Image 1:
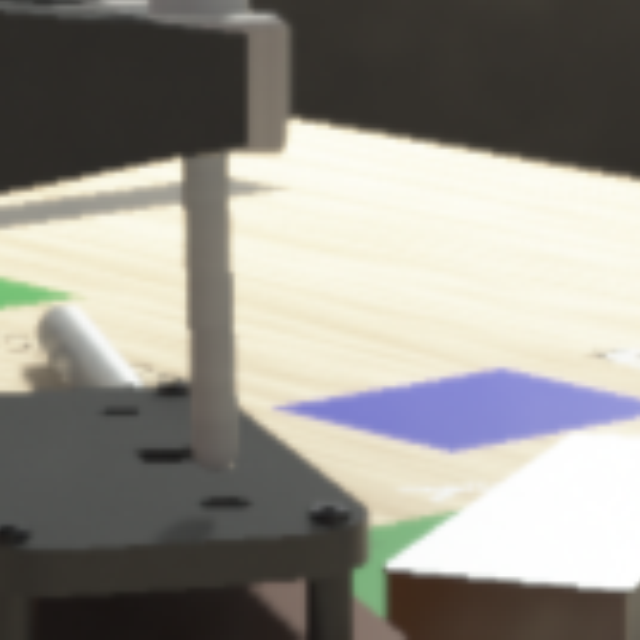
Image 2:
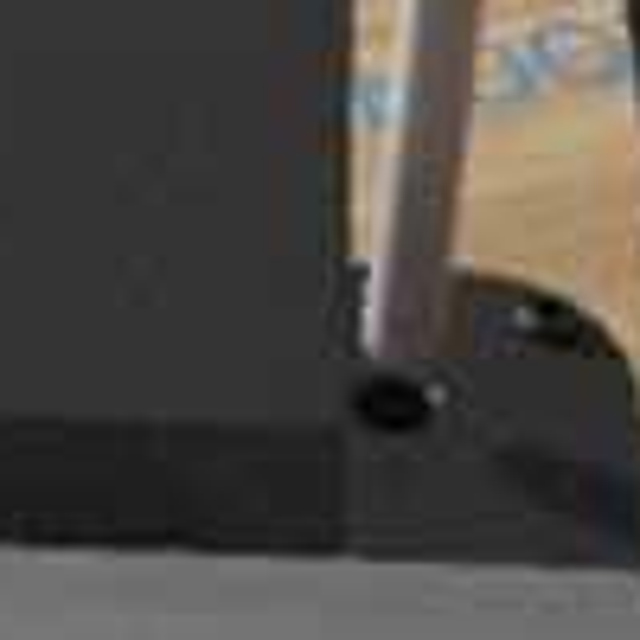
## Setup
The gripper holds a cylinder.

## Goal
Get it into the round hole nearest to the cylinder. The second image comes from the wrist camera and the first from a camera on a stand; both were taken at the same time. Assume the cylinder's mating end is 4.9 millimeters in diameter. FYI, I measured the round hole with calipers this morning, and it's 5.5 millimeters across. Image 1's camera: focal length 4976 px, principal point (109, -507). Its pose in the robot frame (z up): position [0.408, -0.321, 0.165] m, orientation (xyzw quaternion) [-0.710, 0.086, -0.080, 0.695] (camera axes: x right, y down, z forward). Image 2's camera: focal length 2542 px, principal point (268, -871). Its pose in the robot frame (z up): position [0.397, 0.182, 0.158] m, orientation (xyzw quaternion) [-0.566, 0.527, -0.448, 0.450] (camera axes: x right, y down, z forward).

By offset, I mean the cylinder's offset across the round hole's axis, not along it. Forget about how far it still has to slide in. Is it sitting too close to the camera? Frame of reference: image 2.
Yes
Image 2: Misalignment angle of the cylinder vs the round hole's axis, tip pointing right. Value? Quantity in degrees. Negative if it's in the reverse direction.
-4
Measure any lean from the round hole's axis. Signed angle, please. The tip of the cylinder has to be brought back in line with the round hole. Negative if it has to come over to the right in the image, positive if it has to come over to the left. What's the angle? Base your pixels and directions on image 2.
-4°
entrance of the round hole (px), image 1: (224, 503)
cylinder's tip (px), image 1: (216, 470)
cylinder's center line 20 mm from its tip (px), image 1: (209, 281)
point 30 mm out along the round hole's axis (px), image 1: (223, 215)
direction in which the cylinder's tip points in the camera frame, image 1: [0.04, 0.99, 0.09]
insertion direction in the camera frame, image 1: [0.01, 1.00, 0.02]
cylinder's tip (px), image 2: (399, 364)
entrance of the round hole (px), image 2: (394, 404)
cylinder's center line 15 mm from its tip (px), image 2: (425, 156)
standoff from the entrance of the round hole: 3.5 mm
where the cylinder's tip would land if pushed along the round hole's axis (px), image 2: (397, 413)
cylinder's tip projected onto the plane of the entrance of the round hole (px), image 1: (217, 504)
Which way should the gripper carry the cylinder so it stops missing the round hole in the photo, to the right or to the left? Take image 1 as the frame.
It should carry it to the right.
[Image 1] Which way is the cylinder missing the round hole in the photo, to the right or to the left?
It's missing it to the left.
